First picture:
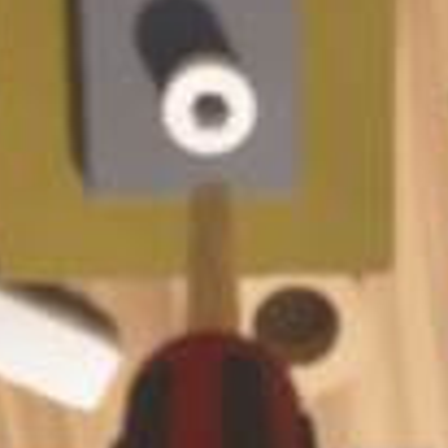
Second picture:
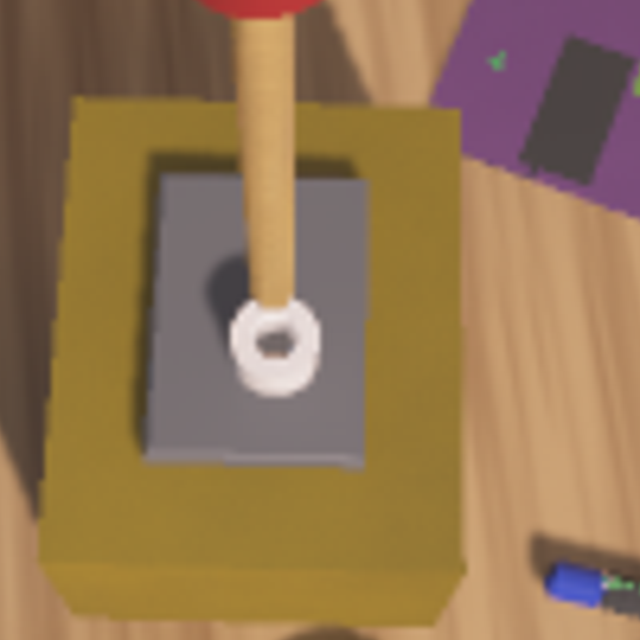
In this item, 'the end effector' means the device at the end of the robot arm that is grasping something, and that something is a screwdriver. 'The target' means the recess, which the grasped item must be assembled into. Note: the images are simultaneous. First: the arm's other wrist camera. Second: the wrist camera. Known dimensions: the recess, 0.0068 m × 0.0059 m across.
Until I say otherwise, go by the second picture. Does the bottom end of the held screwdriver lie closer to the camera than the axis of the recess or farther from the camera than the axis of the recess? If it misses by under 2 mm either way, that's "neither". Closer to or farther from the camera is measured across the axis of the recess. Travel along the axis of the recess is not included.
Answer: closer
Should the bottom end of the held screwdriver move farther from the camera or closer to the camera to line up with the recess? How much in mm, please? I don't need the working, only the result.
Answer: farther, 4.1 mm
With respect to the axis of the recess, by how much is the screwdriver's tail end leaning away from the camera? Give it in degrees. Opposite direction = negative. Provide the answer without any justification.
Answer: 4
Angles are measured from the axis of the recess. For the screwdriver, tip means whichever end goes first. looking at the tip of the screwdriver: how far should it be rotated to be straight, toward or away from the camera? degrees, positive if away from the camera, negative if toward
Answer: +4°
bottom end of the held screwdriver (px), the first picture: (212,198)
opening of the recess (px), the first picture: (209,110)
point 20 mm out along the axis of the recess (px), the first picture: (211,147)
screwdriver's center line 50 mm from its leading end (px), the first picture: (212,316)
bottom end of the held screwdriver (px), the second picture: (272,293)
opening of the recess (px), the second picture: (275,336)
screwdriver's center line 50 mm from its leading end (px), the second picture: (265,103)
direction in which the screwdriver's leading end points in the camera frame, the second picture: [0.01, 0.42, 0.91]
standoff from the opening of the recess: 30.5 mm
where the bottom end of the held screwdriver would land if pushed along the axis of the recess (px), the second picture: (272,362)
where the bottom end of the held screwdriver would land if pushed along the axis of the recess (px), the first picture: (207,135)
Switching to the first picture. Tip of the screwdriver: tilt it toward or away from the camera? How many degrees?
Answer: Toward, 4°
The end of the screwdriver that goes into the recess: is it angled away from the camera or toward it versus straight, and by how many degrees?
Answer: Away from the camera, 4°
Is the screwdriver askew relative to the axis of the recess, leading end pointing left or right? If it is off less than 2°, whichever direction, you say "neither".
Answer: neither
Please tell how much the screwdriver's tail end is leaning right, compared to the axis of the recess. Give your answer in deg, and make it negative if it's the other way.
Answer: -1
